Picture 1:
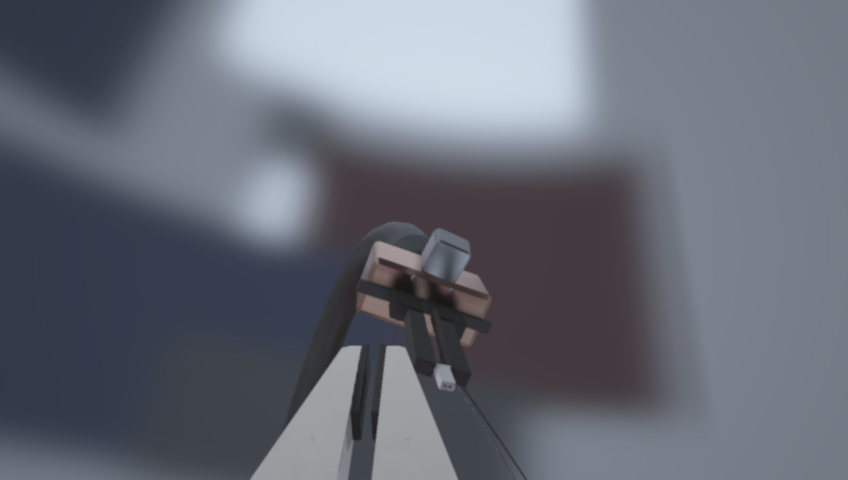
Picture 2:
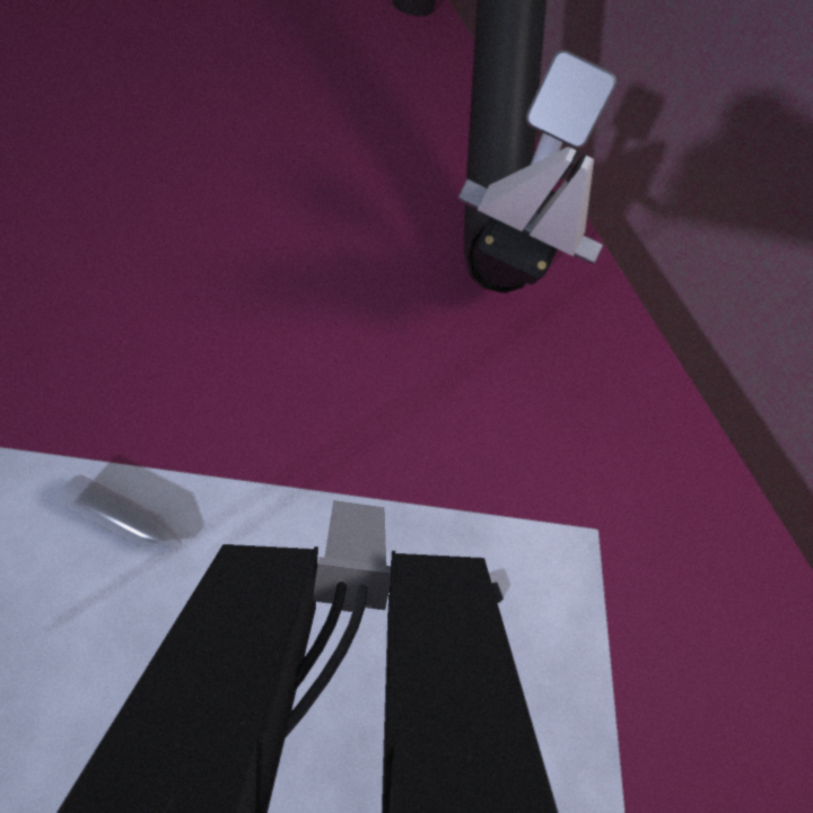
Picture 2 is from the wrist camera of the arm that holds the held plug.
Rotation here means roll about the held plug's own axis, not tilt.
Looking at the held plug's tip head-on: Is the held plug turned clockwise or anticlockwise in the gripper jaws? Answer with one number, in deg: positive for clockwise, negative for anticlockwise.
-6
